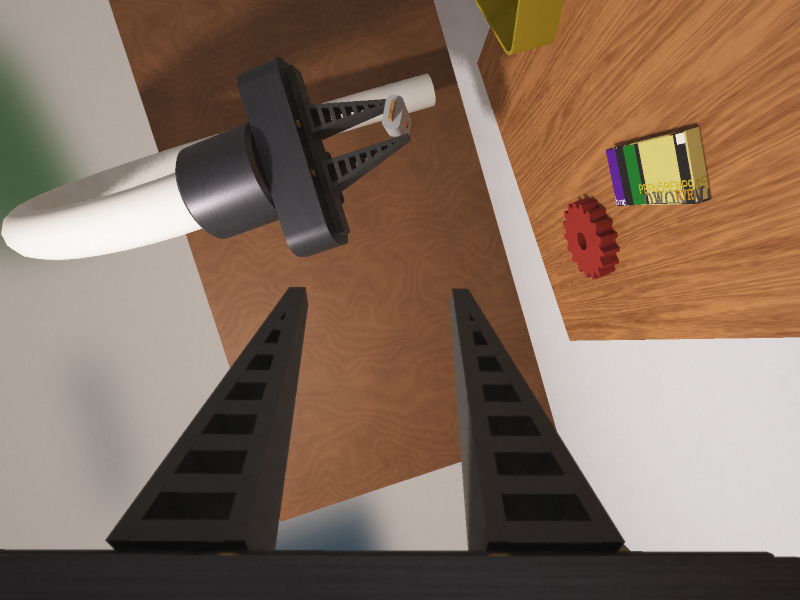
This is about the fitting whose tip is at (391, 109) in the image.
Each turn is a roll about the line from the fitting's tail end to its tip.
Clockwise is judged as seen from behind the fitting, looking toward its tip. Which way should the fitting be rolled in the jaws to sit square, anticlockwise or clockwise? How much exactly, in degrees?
clockwise, 29°
